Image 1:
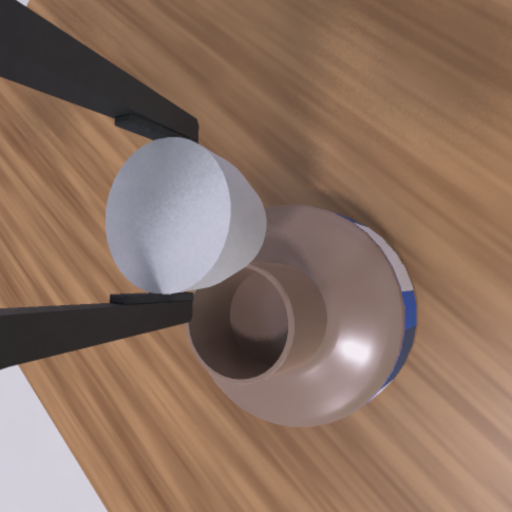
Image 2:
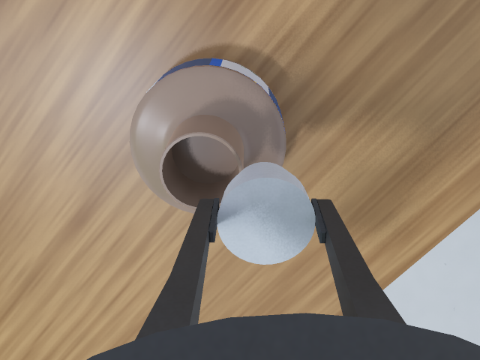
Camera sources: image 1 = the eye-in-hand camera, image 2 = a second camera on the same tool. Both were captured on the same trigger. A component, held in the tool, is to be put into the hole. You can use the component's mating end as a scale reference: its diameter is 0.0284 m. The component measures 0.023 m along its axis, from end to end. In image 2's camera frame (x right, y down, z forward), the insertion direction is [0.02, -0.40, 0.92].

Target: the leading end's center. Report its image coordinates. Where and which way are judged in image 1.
[222, 226]
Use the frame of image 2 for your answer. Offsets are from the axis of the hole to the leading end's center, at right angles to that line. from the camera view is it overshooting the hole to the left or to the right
to the right
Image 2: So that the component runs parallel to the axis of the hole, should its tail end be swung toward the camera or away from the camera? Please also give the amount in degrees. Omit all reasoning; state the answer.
0°
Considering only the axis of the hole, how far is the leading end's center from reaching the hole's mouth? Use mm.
11.5 mm
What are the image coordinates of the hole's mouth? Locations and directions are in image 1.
[235, 322]
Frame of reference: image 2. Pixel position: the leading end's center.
[264, 191]
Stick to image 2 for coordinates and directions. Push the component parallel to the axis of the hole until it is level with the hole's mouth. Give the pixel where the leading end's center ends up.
[263, 178]
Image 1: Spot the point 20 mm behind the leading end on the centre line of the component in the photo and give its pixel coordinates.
[171, 217]
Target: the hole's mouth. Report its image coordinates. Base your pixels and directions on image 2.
[200, 172]
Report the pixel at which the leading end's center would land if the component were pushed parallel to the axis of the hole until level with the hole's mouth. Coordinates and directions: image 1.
[245, 230]
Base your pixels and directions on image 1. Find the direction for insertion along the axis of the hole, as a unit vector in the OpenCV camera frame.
[0.57, 0.00, 0.82]
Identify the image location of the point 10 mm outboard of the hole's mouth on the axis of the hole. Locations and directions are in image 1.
[214, 325]
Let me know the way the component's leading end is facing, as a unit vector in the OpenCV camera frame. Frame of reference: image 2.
[0.02, -0.40, 0.92]
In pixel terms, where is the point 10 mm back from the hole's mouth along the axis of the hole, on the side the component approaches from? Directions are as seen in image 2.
[197, 183]
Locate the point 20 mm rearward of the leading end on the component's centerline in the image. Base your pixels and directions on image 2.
[265, 218]
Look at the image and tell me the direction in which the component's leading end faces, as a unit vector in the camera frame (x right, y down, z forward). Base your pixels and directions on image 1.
[0.57, 0.00, 0.82]
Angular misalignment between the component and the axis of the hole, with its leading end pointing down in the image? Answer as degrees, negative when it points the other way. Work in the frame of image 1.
0
